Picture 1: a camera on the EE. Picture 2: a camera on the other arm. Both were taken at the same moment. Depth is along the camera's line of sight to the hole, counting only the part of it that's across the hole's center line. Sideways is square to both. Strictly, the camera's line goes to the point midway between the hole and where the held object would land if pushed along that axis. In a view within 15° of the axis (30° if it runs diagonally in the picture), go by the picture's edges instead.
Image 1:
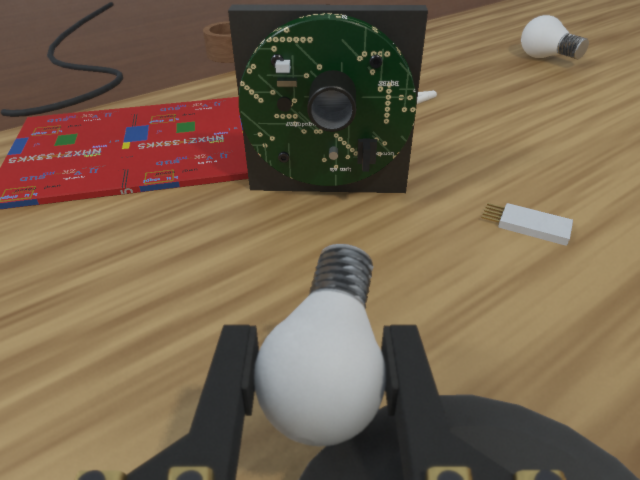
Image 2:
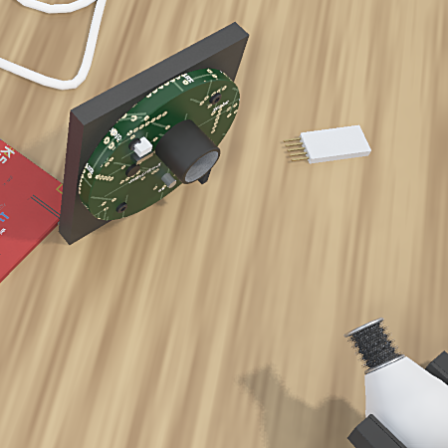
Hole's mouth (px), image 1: (331, 110)
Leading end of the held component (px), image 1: (346, 259)
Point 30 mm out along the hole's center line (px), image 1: (328, 152)
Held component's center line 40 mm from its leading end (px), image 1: (310, 418)
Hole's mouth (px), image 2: (201, 166)
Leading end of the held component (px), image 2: (362, 325)
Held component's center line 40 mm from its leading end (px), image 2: (429, 444)
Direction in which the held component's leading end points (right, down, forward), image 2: [-0.40, -0.87, 0.30]
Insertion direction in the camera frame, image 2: [-0.56, -0.70, 0.44]
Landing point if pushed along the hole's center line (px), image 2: (211, 167)
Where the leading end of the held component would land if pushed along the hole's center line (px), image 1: (347, 123)

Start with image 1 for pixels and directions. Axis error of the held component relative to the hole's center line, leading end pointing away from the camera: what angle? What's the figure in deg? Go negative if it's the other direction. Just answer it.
-12

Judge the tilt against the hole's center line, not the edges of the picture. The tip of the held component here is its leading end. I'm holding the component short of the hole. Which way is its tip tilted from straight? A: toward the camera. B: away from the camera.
A

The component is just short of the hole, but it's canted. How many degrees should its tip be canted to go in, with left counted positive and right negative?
+10°

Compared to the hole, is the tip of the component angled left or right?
Right.

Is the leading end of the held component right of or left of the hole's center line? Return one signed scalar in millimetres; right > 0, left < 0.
6.0

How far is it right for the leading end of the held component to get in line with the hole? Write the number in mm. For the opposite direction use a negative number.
-6.0

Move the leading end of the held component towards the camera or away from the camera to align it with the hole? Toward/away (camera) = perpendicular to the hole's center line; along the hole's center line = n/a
Towards

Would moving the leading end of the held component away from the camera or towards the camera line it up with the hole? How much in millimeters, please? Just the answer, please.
Towards, 5.1 mm
